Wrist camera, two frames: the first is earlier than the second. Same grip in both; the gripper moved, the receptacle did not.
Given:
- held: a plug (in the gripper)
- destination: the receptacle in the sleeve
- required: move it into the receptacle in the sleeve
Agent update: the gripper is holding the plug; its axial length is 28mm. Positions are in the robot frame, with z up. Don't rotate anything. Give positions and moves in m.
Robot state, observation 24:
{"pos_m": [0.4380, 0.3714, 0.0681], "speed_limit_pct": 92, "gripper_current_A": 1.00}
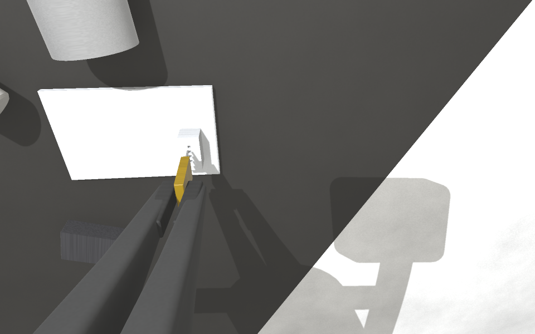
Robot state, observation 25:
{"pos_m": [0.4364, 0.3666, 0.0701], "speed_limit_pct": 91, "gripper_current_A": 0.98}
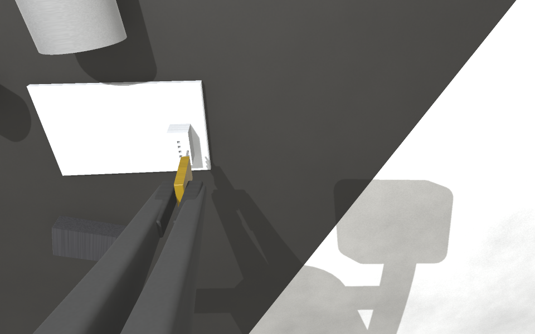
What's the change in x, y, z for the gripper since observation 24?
[-0.0016, -0.0048, 0.0020]
